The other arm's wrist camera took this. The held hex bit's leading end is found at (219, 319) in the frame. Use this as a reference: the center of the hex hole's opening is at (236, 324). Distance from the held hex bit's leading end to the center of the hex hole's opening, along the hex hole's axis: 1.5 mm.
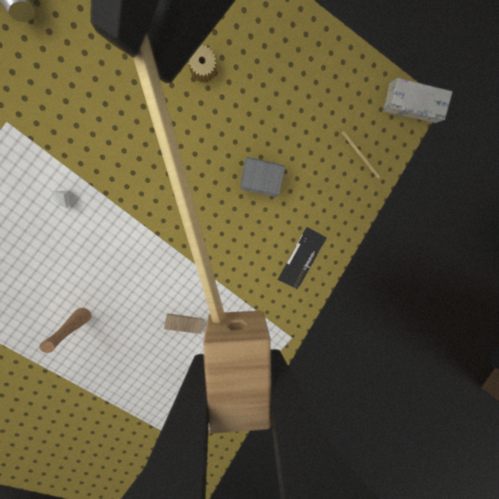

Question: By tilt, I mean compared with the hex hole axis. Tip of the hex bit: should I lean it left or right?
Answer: Left.

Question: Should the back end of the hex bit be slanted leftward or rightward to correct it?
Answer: It should be slanted rightward.

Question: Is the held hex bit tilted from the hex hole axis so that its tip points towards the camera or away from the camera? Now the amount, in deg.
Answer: 5° away

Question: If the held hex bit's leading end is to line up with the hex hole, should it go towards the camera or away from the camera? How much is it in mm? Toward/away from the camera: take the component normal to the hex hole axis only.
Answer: 0.8 mm towards

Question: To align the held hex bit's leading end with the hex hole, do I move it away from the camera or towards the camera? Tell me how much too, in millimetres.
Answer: 0.8 mm towards

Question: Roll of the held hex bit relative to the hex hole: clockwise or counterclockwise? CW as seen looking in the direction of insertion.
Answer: clockwise

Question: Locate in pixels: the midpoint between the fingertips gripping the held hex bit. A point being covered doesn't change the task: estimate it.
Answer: (134, 60)

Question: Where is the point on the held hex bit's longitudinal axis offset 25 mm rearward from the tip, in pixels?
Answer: (190, 219)

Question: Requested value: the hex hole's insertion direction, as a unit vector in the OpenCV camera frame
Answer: [0.02, 0.97, 0.24]

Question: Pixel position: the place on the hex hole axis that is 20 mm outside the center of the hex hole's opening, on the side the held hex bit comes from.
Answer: (233, 244)

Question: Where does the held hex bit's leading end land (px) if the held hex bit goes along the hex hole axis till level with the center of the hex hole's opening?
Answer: (219, 324)
